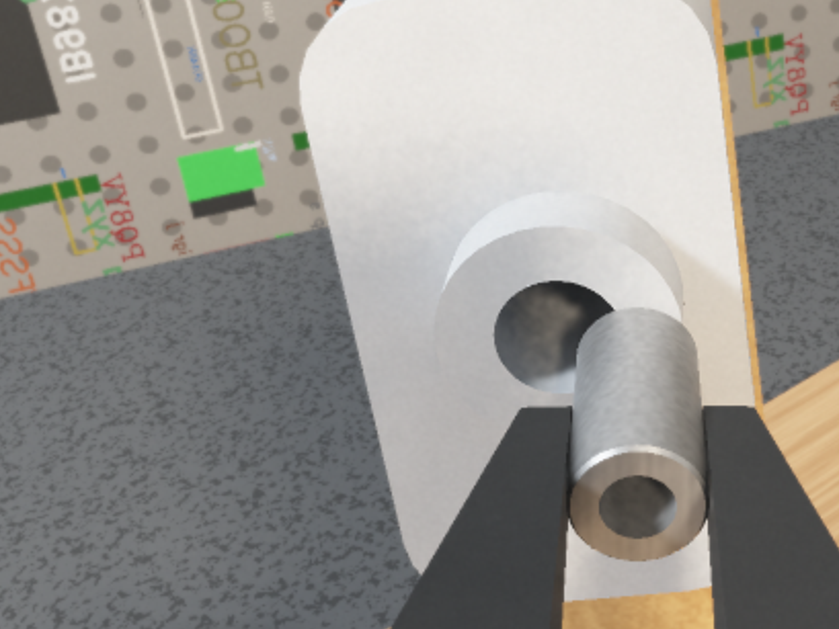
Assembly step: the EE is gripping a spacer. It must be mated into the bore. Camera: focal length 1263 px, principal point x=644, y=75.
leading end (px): x=637, y=359
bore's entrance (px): x=558, y=338
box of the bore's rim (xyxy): [493, 280, 623, 393]
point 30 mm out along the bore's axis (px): x=527, y=535
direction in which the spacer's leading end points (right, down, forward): [-0.01, -0.36, 0.93]
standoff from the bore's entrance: 0 mm
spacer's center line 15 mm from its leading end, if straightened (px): x=633, y=448
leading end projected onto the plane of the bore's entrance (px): x=637, y=357
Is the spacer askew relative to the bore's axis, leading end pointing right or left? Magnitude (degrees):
2 deg left
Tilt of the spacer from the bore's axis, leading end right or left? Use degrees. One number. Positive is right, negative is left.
-2
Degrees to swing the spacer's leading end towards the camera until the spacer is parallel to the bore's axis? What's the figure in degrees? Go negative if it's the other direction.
-1
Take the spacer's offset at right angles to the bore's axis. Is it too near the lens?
No
